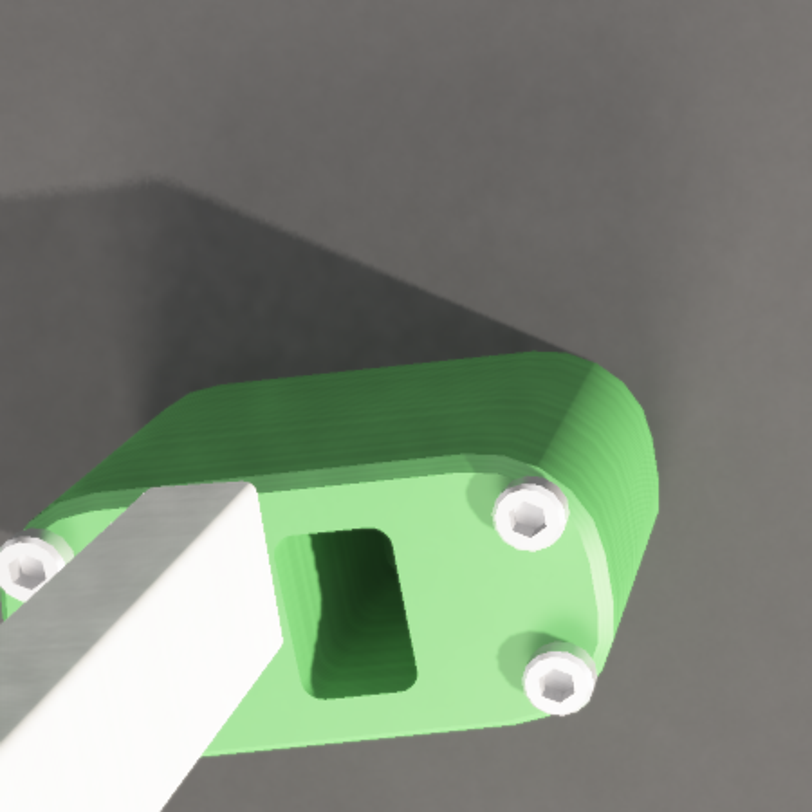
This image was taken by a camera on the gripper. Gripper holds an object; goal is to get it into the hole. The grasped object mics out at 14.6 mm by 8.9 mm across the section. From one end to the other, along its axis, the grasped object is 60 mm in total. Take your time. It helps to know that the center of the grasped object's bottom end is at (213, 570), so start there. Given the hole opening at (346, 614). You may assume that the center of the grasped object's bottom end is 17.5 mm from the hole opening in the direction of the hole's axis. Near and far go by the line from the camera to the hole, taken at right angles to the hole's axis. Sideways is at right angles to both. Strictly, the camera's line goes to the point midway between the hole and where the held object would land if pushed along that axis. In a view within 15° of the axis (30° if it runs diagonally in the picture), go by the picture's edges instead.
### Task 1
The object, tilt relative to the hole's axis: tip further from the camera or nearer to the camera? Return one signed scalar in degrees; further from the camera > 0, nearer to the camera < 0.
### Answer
0.0

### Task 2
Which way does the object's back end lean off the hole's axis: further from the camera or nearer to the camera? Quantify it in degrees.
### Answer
0.0°

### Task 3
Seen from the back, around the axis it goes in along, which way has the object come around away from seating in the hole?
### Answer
Clockwise

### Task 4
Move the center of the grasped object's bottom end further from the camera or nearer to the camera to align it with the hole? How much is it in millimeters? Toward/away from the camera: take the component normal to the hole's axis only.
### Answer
further, 9.1 mm

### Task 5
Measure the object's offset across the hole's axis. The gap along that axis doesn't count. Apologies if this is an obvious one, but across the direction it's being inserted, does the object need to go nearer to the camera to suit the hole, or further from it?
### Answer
further
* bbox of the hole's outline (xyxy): [269, 525, 421, 701]
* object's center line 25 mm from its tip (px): (33, 772)
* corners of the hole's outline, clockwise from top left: (269, 537), (388, 525), (421, 689), (305, 701)
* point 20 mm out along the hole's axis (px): (253, 749)
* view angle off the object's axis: 36.6°
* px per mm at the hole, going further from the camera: 9.9
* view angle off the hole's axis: 35.5°
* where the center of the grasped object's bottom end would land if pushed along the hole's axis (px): (301, 472)
